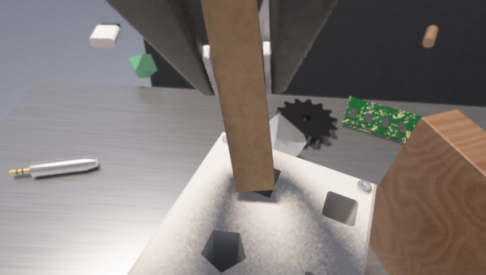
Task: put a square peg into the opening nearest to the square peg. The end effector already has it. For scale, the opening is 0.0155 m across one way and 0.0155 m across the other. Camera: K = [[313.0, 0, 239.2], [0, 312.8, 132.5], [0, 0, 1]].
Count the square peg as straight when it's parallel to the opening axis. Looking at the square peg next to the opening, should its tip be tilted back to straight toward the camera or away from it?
Its tip should be tilted back away from the camera.

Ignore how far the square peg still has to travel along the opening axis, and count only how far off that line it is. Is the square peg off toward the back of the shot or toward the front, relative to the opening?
Toward the front

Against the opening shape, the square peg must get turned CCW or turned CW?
CW

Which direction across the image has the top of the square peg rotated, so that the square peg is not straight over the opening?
Left

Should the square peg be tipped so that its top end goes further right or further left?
right

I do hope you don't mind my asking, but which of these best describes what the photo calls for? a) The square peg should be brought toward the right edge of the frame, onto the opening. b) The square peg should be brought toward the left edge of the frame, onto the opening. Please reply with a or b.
a

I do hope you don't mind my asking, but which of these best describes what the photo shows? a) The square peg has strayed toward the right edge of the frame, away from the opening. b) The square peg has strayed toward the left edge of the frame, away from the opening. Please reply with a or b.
b
